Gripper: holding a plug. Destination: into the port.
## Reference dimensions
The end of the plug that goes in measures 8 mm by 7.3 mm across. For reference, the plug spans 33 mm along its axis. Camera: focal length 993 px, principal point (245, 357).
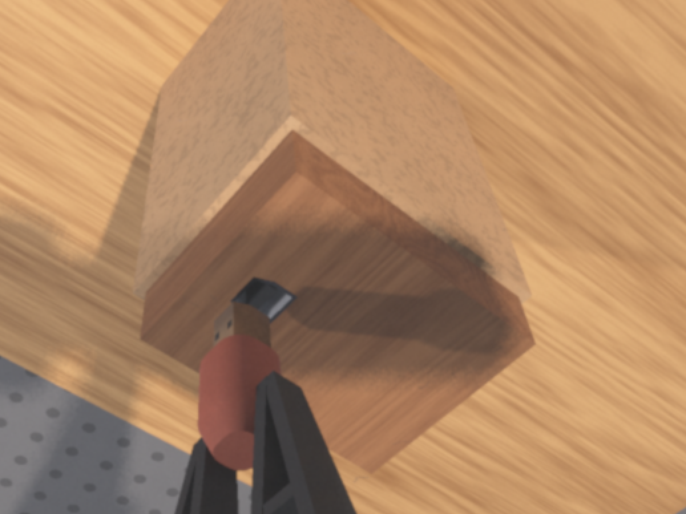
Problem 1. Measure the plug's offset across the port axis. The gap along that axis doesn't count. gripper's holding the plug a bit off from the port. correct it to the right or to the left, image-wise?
to the right
